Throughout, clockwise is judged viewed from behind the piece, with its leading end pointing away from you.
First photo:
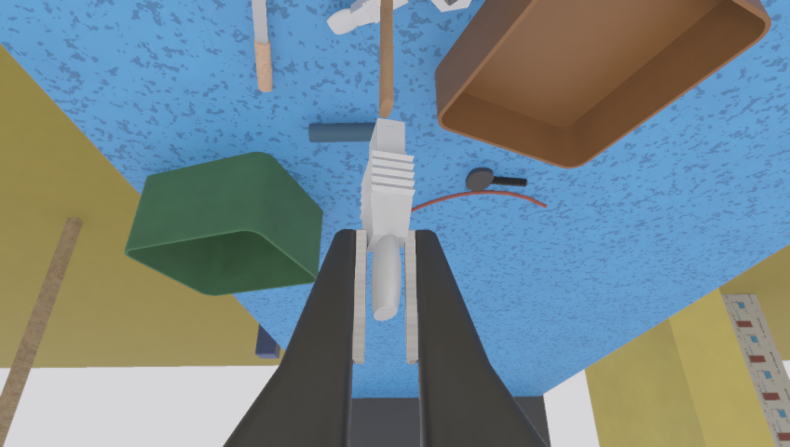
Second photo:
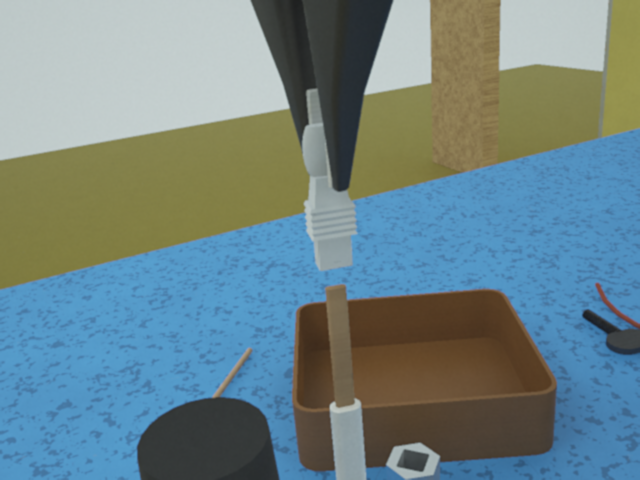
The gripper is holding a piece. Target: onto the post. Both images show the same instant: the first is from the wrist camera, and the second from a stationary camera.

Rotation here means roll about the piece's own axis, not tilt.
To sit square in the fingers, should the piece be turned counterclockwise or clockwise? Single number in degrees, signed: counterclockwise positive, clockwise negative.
+12.5
